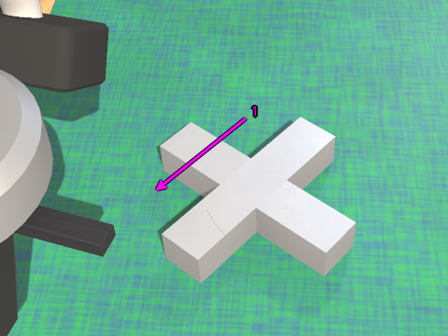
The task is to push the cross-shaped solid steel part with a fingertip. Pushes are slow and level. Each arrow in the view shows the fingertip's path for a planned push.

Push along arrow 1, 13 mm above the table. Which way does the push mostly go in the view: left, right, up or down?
left

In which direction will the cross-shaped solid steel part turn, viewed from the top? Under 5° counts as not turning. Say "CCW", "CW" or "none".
CCW
